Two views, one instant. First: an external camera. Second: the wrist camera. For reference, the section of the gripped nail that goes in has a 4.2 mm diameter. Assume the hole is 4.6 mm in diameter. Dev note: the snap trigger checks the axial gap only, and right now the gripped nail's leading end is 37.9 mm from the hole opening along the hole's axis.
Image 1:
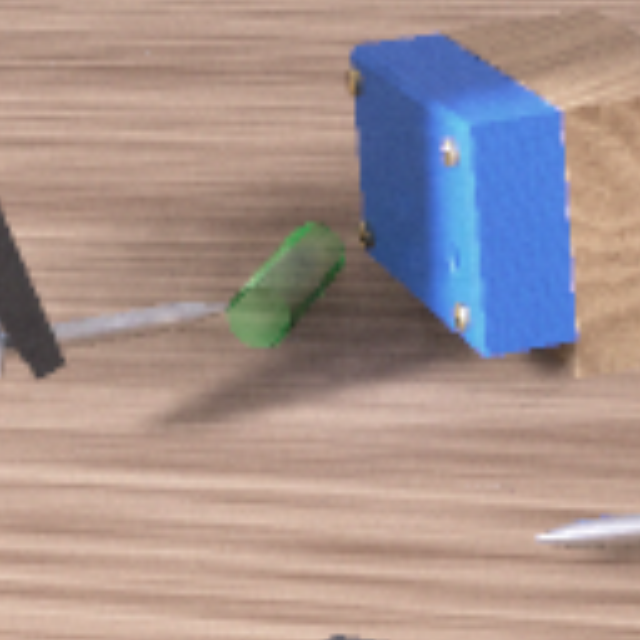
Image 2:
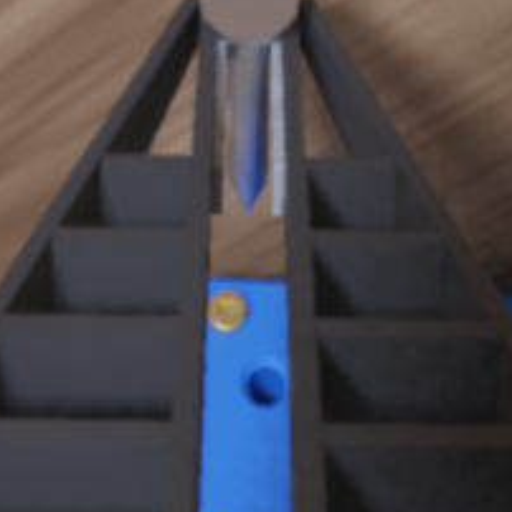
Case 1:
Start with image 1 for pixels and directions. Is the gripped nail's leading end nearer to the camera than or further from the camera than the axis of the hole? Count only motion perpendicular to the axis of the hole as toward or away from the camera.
Nearer

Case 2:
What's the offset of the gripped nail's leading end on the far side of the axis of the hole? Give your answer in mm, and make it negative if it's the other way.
-2.2

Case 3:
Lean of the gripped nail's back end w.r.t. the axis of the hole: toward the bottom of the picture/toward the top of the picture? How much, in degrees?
0°
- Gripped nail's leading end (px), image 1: (226, 308)
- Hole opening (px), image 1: (453, 261)
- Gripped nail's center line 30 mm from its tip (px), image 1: (33, 341)
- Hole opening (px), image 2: (265, 382)
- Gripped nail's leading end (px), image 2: (247, 209)
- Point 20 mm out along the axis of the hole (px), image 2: (267, 299)
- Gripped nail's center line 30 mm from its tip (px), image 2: (249, 39)
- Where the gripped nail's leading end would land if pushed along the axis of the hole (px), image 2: (246, 377)
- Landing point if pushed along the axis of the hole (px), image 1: (458, 267)
